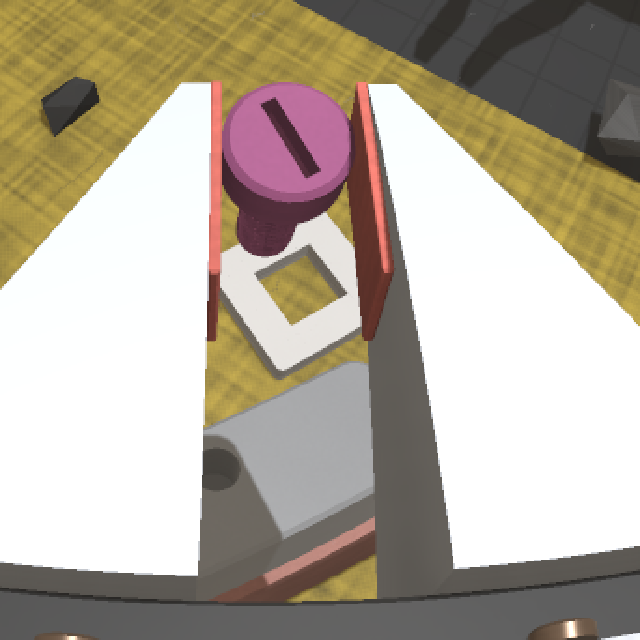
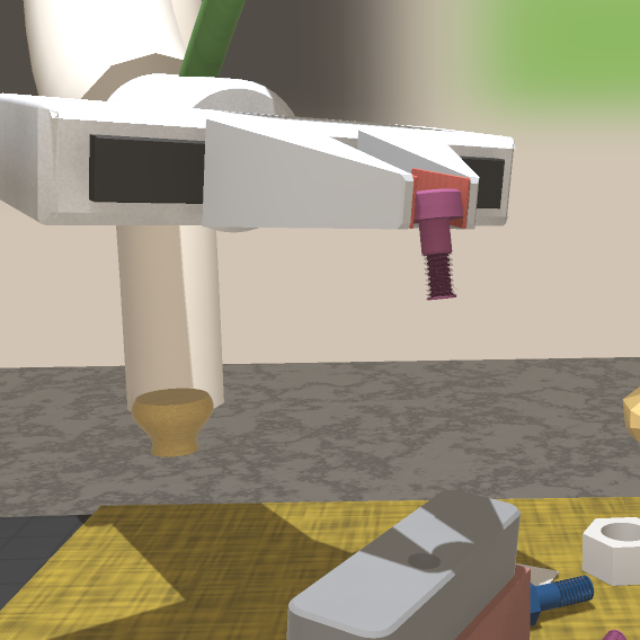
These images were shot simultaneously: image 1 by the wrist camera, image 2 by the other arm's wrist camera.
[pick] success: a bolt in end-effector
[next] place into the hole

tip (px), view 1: (263, 231)
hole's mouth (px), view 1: (216, 469)
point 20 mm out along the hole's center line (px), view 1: (220, 427)
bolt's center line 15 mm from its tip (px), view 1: (277, 184)
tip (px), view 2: (441, 298)
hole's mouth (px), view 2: (424, 560)
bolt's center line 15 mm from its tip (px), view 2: (435, 239)
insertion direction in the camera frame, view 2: [-0.08, 0.98, 0.18]
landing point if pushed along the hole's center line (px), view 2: (420, 570)
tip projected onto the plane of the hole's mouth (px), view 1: (237, 451)
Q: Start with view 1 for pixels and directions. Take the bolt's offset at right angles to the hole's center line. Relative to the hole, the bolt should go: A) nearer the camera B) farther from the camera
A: A
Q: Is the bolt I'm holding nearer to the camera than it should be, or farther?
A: It's farther than it should be.
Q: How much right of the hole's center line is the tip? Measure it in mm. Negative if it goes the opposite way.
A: 4
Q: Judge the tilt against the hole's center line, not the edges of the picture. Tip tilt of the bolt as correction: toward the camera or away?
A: As correction, the tip should be tilted 14° toward the camera.
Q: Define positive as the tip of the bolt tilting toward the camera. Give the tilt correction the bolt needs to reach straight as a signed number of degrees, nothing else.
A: 14
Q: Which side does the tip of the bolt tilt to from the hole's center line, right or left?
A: left
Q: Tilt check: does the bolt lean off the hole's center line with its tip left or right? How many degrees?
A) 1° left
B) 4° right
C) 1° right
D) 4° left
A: D
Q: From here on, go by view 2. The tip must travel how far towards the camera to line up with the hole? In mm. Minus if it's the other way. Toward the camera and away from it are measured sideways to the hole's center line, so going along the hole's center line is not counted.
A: -6
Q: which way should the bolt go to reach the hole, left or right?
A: right
